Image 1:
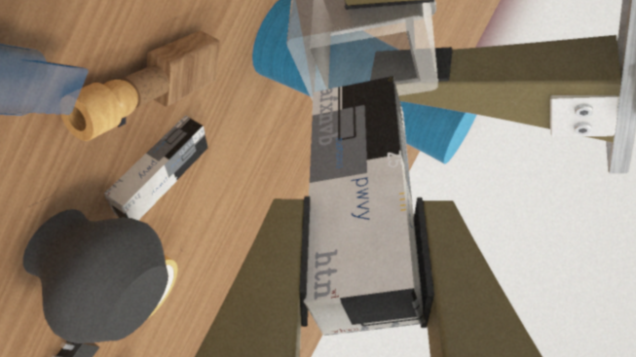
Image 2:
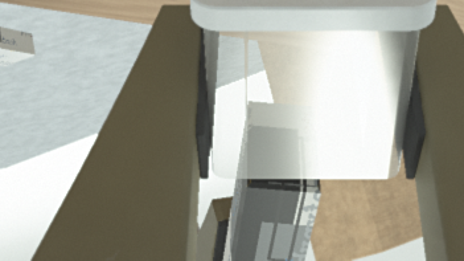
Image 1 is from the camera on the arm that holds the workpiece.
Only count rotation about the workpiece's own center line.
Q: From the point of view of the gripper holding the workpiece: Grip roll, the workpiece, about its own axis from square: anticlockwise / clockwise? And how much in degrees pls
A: 15.5° anticlockwise
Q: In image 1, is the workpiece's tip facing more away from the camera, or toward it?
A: away
